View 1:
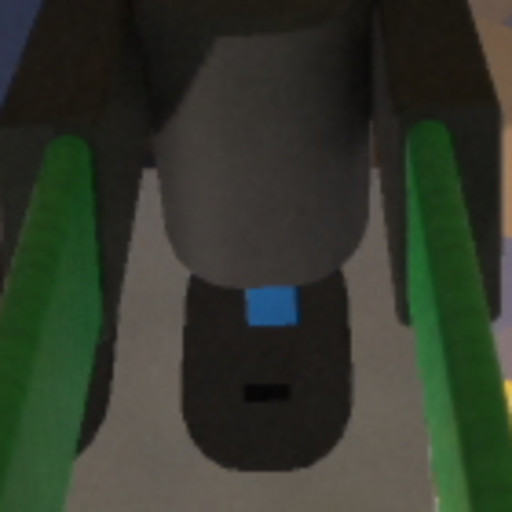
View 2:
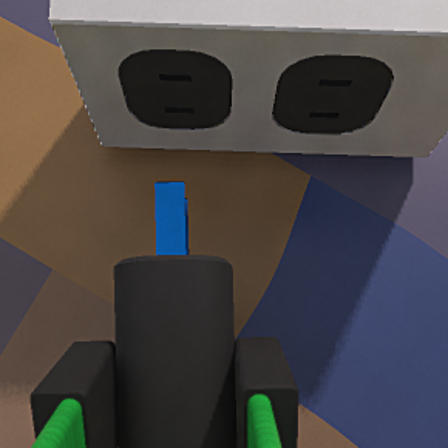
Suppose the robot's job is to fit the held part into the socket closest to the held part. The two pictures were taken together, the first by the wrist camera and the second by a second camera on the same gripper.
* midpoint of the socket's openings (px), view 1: (267, 342)
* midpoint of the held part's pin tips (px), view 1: (272, 271)
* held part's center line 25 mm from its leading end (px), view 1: (264, 157)
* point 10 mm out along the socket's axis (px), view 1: (268, 313)
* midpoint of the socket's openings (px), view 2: (177, 94)
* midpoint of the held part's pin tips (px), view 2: (172, 190)
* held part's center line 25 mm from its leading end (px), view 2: (174, 301)
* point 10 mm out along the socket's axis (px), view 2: (175, 135)
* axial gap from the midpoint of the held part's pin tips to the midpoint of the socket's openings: 23 mm
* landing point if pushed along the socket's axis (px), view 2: (176, 95)
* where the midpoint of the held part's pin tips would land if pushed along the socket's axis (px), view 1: (268, 340)

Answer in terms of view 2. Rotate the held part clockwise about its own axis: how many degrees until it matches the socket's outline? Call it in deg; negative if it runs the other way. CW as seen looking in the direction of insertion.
0

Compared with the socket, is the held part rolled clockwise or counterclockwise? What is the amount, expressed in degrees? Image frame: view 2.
0°

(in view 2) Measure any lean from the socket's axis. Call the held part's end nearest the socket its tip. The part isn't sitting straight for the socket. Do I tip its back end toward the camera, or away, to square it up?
Toward

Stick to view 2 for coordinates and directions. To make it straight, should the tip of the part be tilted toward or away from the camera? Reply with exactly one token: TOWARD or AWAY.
AWAY

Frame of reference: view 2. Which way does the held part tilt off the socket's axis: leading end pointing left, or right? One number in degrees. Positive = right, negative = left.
-4

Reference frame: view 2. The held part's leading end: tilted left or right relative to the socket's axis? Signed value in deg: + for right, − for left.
-4
